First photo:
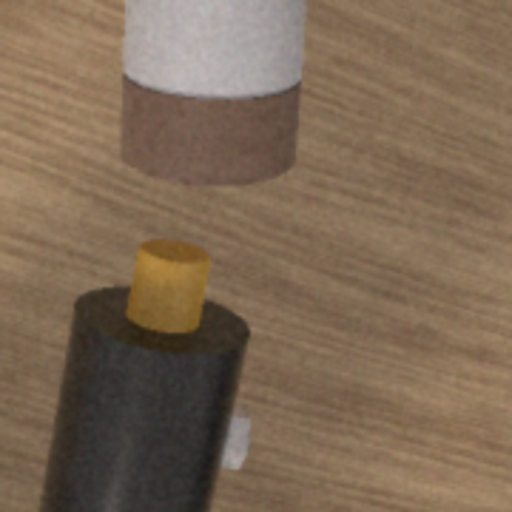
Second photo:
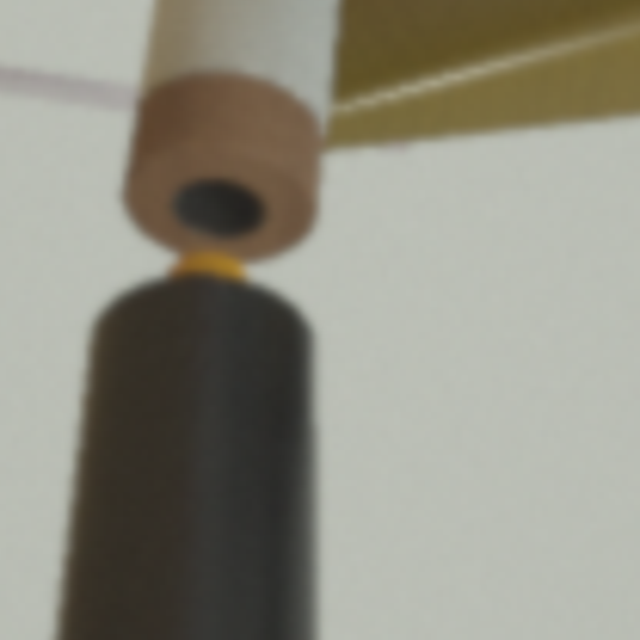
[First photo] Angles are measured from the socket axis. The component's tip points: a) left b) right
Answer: b
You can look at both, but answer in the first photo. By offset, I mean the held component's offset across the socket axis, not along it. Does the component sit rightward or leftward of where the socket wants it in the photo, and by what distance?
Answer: Leftward, 2.7 mm
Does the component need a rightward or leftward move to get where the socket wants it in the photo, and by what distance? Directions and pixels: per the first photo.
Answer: Rightward, 2.7 mm
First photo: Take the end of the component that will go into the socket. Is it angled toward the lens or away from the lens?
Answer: Away from the lens
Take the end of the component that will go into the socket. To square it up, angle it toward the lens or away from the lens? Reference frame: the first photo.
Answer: Toward the lens
